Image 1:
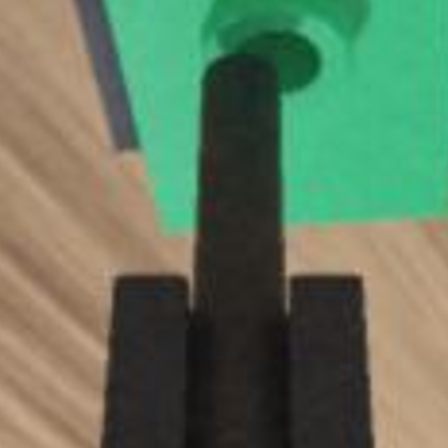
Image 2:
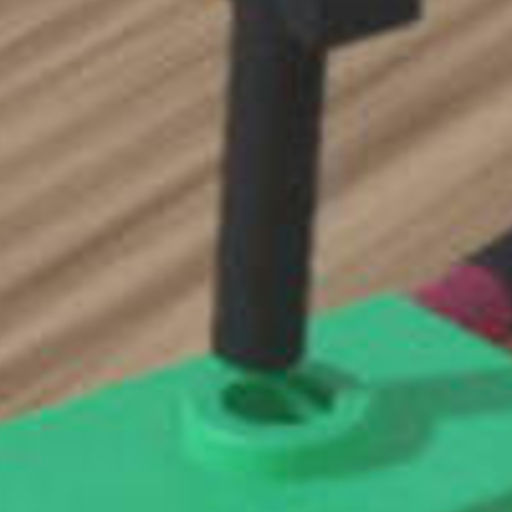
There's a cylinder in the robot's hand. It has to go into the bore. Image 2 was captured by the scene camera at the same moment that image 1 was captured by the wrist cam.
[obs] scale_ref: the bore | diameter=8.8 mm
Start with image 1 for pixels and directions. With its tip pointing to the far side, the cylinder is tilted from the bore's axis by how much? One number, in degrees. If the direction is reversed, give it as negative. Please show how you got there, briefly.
Tip at (240, 79)
30 mm back along its center line: (238, 327)
If it were straight, that would be at (239, 346)
The difference has a component of 18.0 px to the near side
At about 6.72 px/mm, that's 18.0 / 6.72 = 2.7 mm
Its back end leans asin(2.7 / 30) = 5° that way, so its tip points to the far side
=> 5
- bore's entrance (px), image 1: (277, 64)
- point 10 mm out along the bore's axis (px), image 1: (278, 141)
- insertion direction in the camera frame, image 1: [0.00, -0.73, 0.69]
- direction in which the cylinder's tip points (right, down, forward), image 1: [0.00, -0.66, 0.75]
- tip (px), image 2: (257, 356)
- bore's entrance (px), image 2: (279, 398)
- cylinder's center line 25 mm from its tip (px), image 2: (277, 57)
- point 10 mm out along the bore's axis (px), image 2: (278, 283)
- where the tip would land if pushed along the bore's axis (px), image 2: (257, 380)
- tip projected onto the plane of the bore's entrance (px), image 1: (240, 63)
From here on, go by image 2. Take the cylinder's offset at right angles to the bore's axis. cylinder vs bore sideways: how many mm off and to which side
1.7 mm, left
